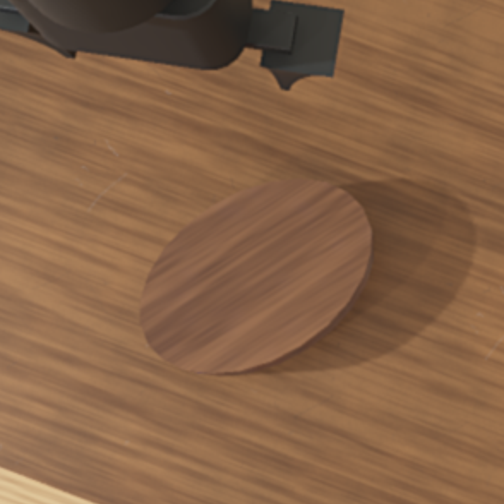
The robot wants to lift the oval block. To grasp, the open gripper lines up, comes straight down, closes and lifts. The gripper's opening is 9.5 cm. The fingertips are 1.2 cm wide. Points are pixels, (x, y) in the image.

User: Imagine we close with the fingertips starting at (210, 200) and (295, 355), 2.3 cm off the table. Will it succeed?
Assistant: Yes
